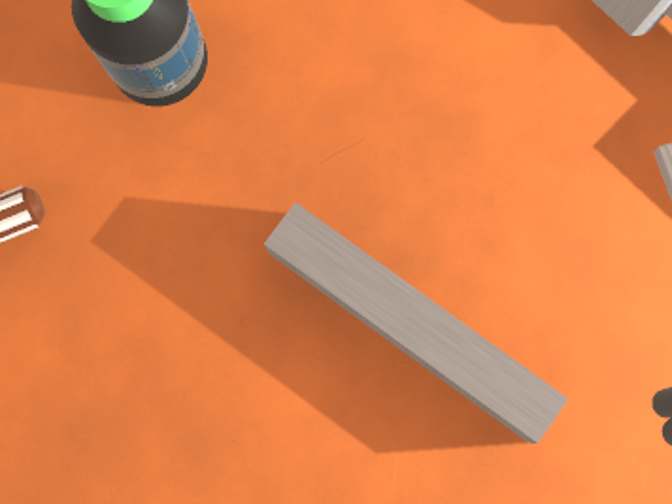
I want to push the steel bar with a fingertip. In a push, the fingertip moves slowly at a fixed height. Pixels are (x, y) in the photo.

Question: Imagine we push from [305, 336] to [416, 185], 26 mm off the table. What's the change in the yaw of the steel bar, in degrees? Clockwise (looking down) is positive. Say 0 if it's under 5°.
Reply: 45
